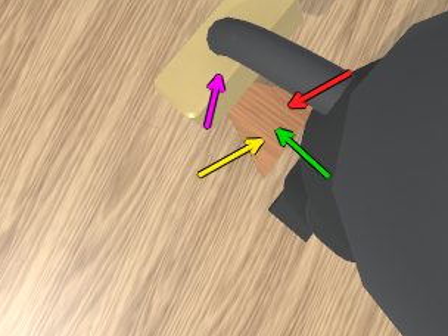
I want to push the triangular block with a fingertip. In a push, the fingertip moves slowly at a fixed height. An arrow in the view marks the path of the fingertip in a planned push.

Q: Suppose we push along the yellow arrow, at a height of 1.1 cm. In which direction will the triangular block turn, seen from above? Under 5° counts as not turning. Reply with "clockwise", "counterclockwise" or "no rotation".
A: counterclockwise
